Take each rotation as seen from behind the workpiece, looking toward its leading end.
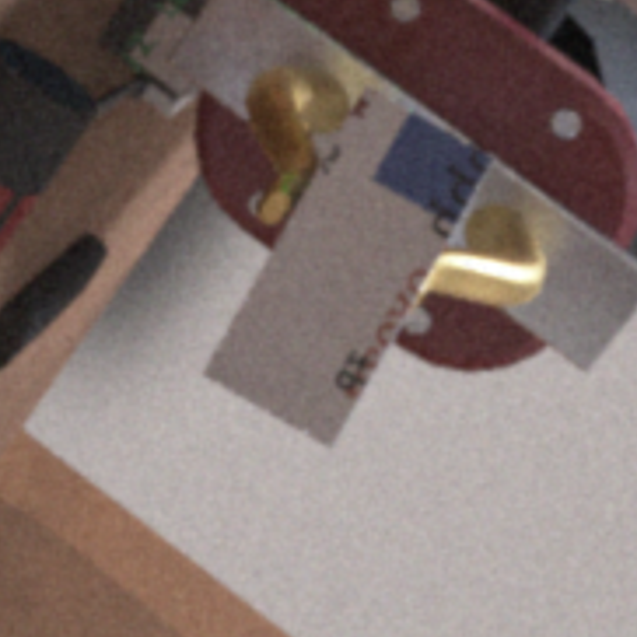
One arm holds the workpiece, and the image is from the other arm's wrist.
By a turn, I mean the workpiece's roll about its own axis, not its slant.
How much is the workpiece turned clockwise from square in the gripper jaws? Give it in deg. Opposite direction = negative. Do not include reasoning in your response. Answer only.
7.3
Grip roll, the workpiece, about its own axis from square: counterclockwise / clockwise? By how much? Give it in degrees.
7.3 degrees clockwise
